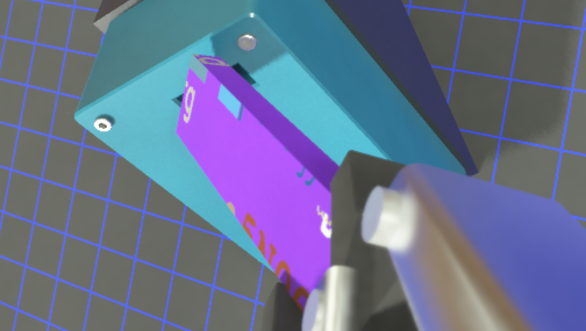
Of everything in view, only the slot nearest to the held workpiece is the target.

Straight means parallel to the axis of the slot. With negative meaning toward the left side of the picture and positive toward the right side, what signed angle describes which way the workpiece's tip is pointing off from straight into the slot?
-21°
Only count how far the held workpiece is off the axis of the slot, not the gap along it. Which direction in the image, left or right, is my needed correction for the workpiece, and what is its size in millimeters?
Right, 4 mm
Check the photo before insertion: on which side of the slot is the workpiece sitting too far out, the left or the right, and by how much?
The left, 4 mm
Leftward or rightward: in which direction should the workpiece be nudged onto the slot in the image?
Rightward
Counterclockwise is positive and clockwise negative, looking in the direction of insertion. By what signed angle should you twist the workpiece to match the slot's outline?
-35°
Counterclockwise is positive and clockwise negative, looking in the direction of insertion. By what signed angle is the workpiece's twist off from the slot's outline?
+35°
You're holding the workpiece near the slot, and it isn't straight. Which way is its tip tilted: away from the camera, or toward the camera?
away
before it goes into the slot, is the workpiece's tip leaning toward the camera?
no
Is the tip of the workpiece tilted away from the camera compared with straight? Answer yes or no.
yes
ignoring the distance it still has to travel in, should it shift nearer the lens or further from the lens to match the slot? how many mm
further from the lens, 6 mm
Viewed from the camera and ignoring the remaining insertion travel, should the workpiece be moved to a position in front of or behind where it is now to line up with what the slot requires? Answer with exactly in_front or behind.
behind
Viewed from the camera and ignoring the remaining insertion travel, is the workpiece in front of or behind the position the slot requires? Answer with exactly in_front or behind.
in_front
